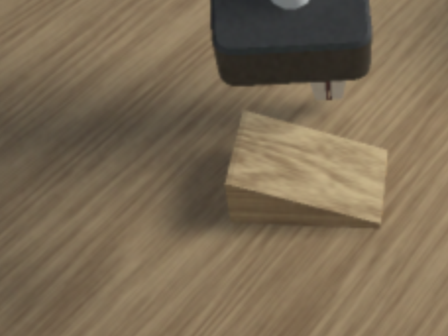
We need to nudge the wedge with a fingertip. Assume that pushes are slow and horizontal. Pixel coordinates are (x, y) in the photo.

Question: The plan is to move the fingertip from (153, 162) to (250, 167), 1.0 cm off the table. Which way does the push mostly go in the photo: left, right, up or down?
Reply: right

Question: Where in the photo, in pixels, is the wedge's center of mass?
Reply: (292, 173)

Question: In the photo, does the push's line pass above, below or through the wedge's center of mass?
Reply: Through it

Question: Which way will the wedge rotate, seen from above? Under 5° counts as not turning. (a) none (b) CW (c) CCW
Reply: a
